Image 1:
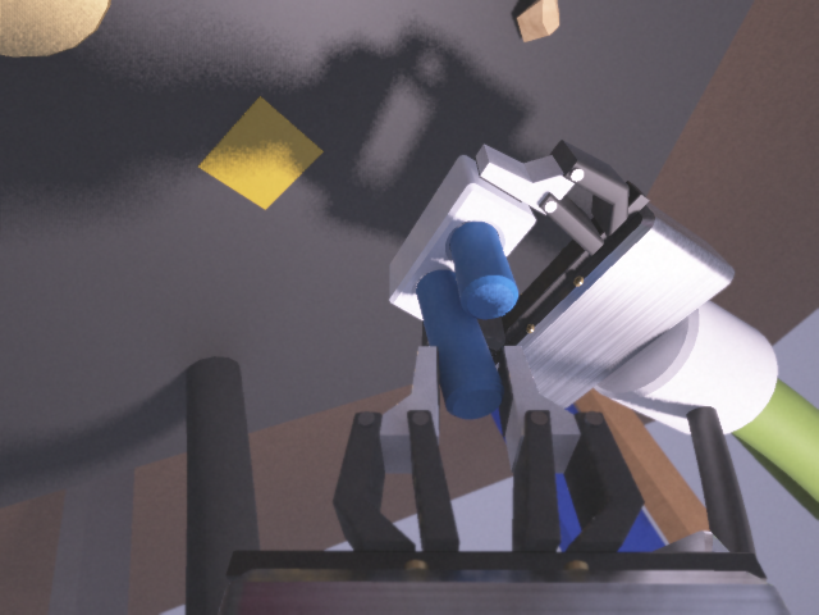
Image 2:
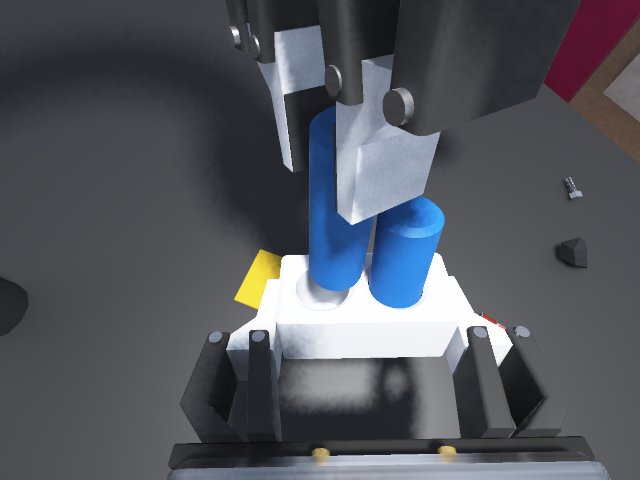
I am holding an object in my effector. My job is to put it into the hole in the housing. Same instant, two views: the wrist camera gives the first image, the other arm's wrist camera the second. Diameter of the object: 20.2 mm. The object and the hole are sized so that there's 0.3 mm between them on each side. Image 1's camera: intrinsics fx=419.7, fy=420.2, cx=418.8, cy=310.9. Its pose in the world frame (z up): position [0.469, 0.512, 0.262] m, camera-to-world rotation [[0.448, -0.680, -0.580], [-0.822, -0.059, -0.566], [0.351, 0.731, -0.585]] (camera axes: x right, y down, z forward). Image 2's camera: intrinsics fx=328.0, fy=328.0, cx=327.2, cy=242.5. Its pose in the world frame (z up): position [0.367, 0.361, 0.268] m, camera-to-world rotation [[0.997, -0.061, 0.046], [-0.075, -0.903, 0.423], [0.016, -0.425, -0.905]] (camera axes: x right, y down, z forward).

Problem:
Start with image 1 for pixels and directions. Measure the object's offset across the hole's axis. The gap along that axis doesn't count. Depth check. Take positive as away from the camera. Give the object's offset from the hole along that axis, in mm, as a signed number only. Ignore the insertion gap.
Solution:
-6.3
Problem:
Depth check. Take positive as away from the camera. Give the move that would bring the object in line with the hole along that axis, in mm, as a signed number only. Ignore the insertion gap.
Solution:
+6.3
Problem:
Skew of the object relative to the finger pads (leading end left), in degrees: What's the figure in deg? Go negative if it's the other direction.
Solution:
10
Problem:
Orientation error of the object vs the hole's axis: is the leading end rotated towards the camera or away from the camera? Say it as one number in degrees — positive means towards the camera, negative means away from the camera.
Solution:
1
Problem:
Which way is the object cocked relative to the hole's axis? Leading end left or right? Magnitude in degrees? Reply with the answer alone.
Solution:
left, 7°
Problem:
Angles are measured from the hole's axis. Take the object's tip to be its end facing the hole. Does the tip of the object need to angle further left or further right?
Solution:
Further right
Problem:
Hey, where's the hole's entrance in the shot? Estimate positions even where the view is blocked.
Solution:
(439, 292)
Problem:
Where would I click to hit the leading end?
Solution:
(438, 285)
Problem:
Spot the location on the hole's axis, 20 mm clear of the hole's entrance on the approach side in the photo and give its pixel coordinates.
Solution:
(443, 323)
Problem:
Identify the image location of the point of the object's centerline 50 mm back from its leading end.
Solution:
(467, 375)
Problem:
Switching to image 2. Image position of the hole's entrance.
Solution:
(322, 283)
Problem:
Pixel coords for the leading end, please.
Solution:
(335, 270)
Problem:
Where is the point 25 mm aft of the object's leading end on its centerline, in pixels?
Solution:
(340, 227)
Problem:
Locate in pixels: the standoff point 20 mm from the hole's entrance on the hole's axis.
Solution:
(321, 246)
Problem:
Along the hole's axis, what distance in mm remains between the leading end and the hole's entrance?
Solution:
2.8 mm
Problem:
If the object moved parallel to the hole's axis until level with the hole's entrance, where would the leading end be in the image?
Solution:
(335, 275)
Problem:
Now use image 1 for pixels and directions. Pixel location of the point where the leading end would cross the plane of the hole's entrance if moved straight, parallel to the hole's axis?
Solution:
(437, 281)
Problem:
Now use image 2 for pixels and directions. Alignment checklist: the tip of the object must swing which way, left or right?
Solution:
right
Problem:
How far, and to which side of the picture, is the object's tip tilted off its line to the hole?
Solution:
3° to the left
